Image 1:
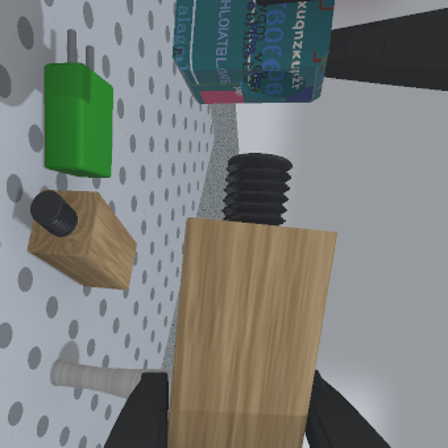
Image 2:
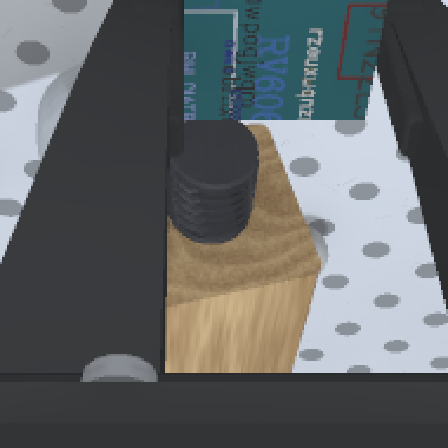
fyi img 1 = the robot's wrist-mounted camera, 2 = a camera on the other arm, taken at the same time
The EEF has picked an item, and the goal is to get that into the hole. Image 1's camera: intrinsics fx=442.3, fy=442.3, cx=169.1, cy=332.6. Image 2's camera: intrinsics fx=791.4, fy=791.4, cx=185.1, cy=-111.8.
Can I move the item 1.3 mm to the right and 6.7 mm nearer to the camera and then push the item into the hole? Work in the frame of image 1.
Not yet. That move goes the wrong way. Move the item 1.3 mm to the right and 6.7 mm further from the camera. Then slide it straight in.
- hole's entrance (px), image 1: (273, 85)
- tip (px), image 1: (259, 161)
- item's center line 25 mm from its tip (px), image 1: (247, 266)
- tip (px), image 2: (214, 147)
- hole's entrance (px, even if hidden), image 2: (260, 68)
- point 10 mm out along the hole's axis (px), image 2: (257, 111)
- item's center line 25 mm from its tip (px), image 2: (206, 232)
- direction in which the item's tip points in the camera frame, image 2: [0.03, -0.82, -0.57]
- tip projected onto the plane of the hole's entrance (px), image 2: (216, 64)
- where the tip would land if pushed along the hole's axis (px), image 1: (268, 73)

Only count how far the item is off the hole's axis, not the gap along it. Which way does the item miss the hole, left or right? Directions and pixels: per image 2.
left
